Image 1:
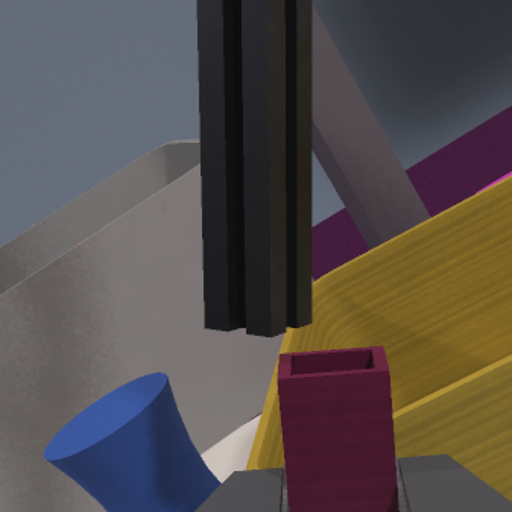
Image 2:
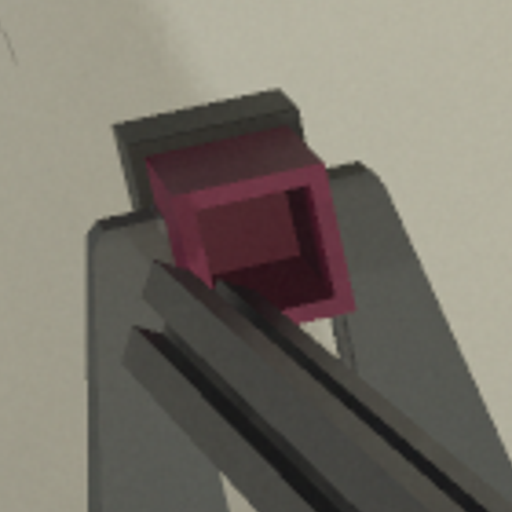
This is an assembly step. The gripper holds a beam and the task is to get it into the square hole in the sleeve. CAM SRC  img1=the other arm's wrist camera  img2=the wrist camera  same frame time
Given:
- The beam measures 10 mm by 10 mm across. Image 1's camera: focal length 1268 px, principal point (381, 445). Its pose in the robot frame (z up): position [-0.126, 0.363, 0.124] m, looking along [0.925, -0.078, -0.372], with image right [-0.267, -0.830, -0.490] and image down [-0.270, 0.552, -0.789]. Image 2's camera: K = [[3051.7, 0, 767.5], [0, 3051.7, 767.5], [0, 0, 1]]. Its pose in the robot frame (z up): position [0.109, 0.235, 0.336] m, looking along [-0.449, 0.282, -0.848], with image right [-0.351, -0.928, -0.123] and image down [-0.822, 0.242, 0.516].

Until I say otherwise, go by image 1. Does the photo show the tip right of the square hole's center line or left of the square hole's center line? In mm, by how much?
Left, 9.2 mm

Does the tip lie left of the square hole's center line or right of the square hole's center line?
Left

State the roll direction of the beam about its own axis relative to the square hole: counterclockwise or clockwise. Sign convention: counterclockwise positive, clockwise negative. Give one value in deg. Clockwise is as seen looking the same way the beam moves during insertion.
-31

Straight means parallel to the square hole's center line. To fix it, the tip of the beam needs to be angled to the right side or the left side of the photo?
It needs to be angled to the right side.

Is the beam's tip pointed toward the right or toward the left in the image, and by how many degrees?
Toward the left, 5°

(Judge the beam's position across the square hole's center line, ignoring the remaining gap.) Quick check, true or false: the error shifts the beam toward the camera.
True

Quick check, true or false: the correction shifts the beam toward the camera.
False

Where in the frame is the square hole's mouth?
(332, 361)

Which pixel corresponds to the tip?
(258, 325)

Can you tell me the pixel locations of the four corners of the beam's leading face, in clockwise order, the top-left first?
(204, 328), (247, 315), (311, 323), (271, 337)

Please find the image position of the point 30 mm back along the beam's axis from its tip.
(256, 85)

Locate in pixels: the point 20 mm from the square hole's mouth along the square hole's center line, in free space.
(320, 211)

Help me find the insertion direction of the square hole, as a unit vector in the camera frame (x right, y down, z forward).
[0.07, 0.95, 0.30]

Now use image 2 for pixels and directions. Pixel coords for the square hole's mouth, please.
(266, 254)

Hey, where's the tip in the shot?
(188, 326)

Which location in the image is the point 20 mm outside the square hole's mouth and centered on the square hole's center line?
(302, 301)

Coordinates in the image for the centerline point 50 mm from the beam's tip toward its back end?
(330, 461)

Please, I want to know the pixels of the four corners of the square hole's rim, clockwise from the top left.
(194, 210), (310, 184), (335, 297), (221, 324)

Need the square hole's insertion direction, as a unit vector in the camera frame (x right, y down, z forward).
[-0.31, -0.35, 0.88]

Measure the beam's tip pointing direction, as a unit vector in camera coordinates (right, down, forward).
[-0.38, -0.34, 0.86]

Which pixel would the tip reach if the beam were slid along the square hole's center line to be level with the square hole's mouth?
(179, 311)

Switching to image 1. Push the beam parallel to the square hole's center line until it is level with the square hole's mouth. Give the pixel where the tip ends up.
(263, 373)

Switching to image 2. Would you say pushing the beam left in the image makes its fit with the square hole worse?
Yes
